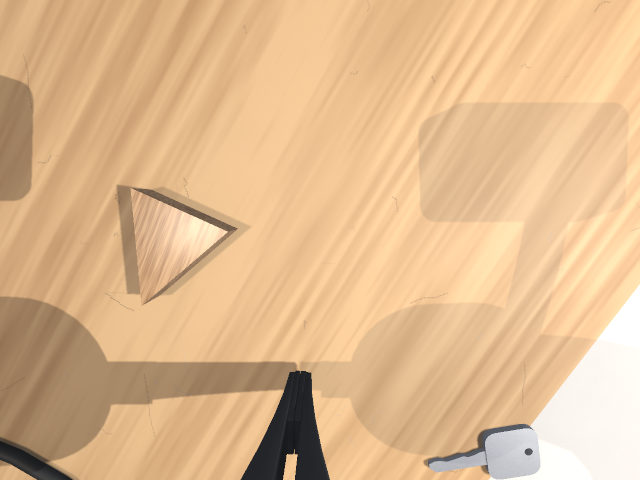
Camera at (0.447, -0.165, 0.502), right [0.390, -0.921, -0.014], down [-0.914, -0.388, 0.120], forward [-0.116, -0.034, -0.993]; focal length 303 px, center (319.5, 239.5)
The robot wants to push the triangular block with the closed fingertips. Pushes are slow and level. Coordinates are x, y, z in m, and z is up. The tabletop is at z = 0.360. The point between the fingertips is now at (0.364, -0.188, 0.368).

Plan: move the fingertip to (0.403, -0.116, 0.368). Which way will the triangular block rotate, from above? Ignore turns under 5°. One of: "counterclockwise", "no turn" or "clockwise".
no turn

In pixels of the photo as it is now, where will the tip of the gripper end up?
(184, 251)
